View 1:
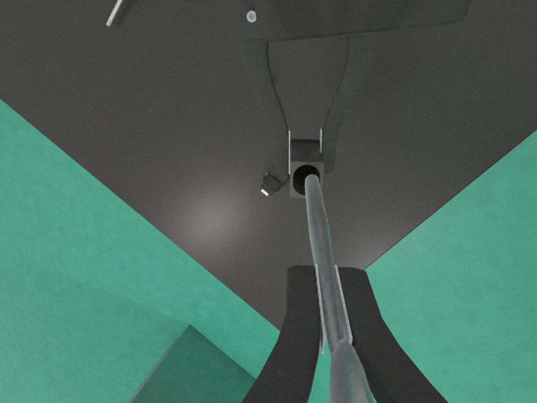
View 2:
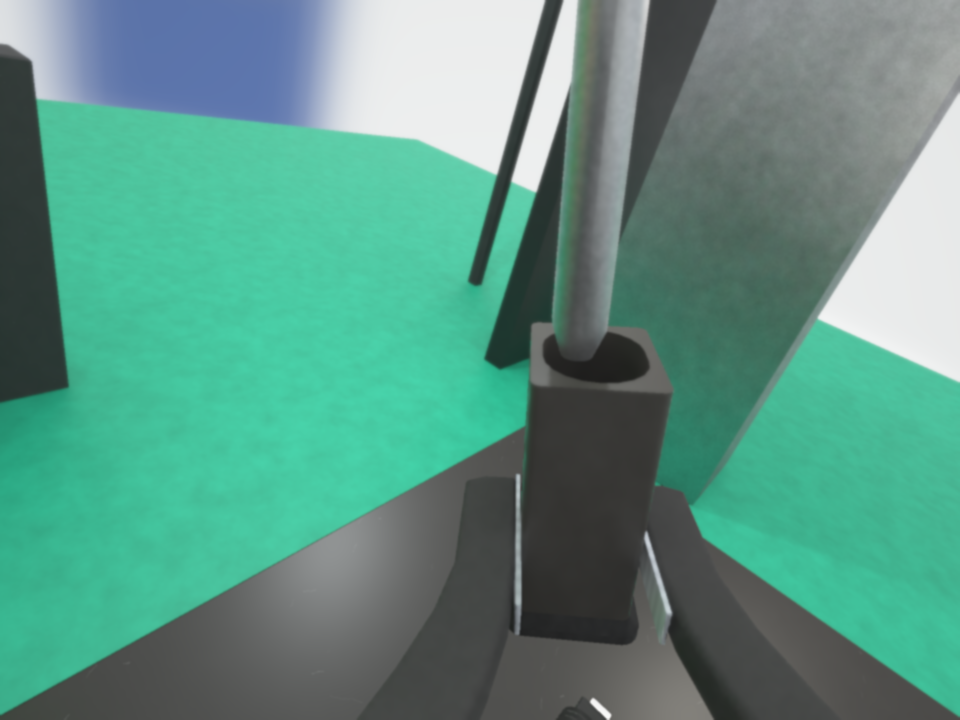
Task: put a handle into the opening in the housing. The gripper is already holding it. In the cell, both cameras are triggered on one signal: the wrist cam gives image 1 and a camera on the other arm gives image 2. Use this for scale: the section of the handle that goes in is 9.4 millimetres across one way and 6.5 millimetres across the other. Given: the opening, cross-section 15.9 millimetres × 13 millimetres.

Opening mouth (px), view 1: (306, 180)
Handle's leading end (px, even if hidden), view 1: (311, 180)
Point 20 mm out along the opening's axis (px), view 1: (308, 197)
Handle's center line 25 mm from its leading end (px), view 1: (314, 202)
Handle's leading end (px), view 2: (575, 351)
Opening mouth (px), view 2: (594, 353)
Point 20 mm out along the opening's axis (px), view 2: (614, 188)
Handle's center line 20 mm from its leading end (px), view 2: (593, 186)
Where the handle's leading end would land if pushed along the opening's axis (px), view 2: (575, 352)
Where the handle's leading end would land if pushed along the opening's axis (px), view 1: (311, 180)

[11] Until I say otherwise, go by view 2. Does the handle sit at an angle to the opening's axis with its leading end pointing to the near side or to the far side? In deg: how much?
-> 0°

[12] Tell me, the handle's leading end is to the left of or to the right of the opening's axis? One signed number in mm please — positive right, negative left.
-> -2.3

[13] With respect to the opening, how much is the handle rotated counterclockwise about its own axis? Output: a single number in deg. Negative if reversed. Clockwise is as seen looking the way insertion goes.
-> 0

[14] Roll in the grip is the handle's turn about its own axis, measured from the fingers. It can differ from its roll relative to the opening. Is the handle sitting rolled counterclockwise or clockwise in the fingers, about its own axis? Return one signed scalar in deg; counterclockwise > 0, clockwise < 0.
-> 0
